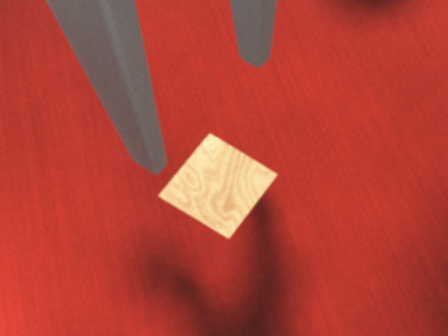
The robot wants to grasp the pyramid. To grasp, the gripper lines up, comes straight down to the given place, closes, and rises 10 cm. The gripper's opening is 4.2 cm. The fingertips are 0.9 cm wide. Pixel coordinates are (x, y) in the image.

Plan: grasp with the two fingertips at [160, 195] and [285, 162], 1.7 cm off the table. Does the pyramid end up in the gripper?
No.
